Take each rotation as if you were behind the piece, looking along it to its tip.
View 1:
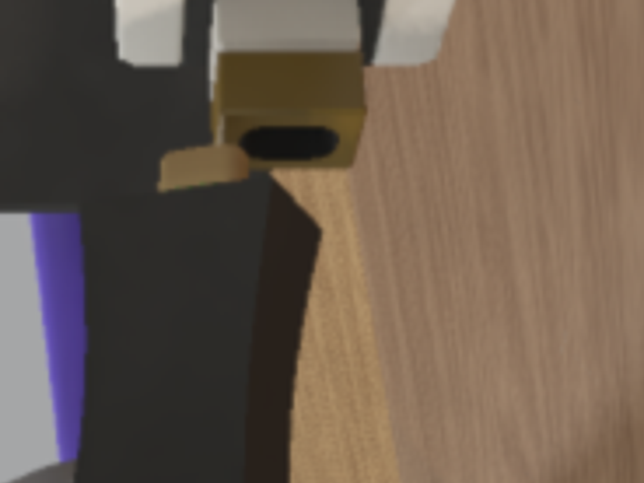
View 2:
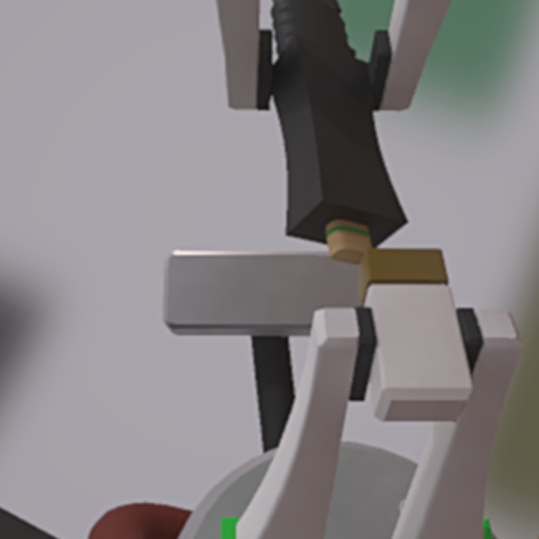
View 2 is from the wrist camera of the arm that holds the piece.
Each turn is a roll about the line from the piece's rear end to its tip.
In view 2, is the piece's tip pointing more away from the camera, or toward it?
Toward
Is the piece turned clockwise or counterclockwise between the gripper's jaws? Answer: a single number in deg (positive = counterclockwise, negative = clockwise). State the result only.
28
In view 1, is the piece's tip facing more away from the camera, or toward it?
Away
